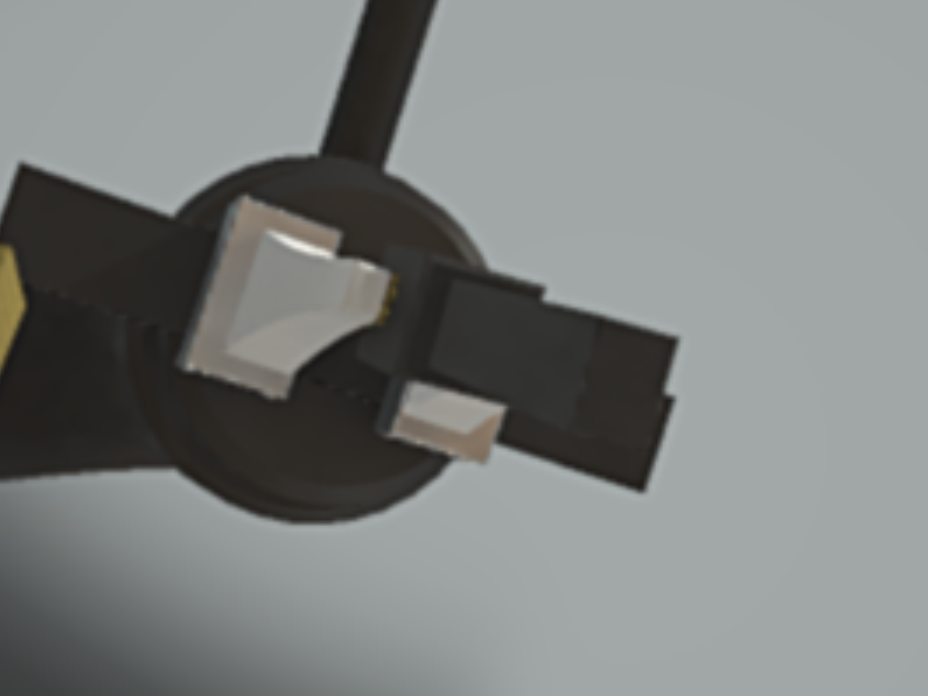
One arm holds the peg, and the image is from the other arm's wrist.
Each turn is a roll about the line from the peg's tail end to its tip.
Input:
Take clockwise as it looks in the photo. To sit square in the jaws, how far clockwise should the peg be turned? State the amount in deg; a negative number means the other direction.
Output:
4
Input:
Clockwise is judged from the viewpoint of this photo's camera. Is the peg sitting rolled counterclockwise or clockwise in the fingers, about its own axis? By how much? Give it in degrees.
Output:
4° counterclockwise
